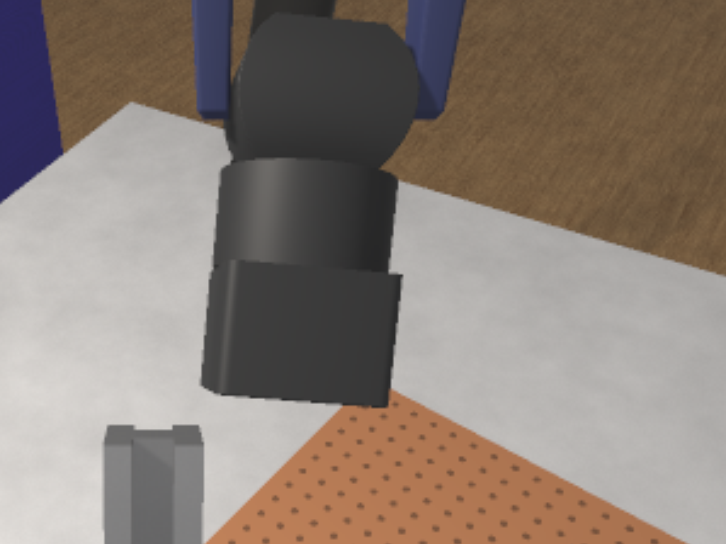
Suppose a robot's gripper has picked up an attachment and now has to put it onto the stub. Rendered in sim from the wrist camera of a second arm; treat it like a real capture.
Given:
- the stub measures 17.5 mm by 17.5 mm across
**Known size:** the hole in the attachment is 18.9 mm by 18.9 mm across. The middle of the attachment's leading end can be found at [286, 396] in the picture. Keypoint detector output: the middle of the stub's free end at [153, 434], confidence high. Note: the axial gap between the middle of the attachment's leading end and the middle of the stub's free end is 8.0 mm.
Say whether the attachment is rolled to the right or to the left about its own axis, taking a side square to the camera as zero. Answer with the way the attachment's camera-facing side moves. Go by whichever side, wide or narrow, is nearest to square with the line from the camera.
Right
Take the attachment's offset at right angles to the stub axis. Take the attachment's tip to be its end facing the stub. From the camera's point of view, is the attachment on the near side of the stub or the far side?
The near side.
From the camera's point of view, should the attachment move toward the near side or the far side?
Toward the far side.
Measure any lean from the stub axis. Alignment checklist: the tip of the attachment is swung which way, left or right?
left
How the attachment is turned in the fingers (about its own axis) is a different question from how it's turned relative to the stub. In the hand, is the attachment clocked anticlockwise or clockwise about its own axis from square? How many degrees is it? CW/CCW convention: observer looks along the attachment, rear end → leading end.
5.2 degrees anticlockwise
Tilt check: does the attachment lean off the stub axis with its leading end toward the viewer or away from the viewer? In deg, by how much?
6.7 degrees toward
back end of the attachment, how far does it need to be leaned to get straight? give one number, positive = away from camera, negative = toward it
-6.7°
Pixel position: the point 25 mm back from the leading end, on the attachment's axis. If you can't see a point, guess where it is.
[301, 250]
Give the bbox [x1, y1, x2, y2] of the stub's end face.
[102, 424, 203, 445]
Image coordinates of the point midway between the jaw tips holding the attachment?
[315, 119]
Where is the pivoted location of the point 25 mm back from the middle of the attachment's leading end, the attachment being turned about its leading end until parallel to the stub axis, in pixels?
[291, 249]
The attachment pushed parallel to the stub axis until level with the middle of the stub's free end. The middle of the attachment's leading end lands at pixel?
[285, 441]
